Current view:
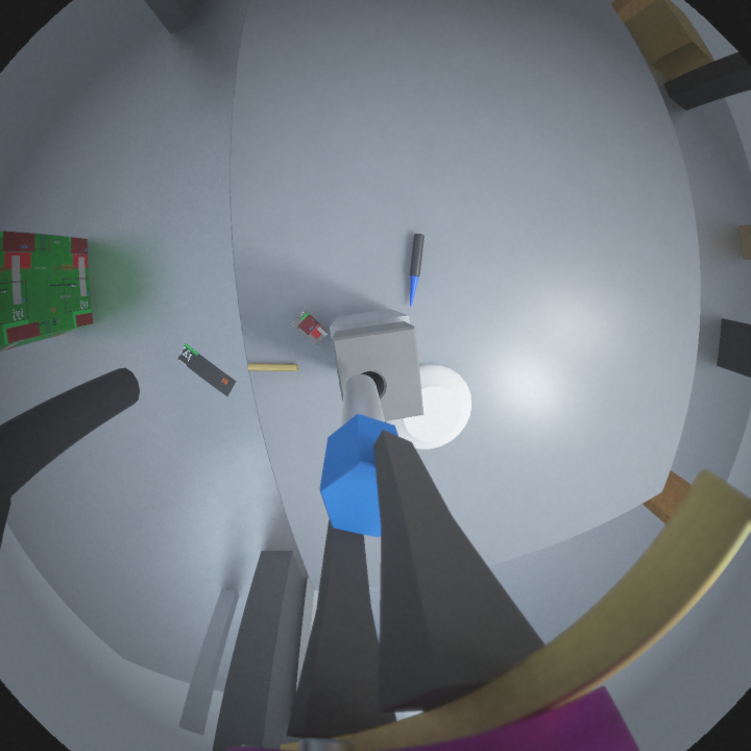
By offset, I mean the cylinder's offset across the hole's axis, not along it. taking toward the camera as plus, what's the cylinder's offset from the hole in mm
+4.3 mm

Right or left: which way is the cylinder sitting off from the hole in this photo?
left
